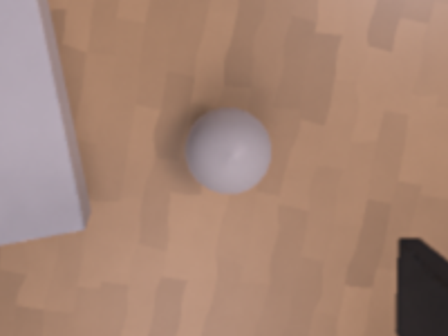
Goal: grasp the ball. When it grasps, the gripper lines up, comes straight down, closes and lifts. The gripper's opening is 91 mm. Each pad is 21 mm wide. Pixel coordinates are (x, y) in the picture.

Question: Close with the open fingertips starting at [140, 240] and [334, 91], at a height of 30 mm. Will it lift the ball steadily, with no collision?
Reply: No
